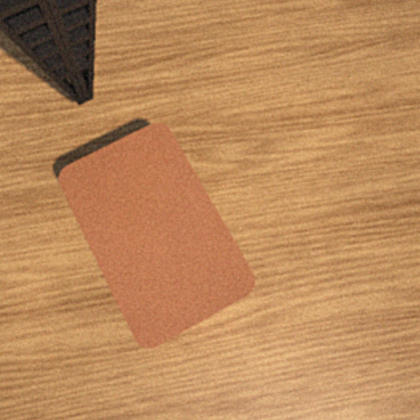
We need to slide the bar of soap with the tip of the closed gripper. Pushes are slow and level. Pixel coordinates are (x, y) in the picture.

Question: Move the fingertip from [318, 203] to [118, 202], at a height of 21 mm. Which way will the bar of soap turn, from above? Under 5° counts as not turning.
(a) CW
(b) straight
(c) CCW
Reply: c
